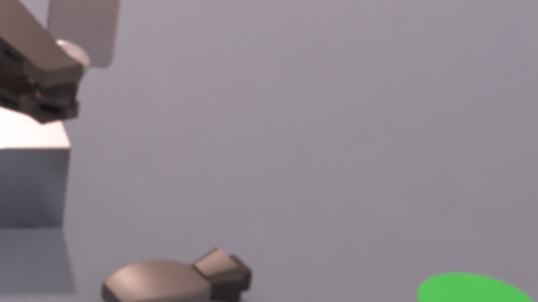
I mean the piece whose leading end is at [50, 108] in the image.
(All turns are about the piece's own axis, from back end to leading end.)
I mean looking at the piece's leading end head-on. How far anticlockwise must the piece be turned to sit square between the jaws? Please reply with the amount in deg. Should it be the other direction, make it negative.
6.9

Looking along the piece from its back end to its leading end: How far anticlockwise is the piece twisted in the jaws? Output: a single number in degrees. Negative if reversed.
6.9
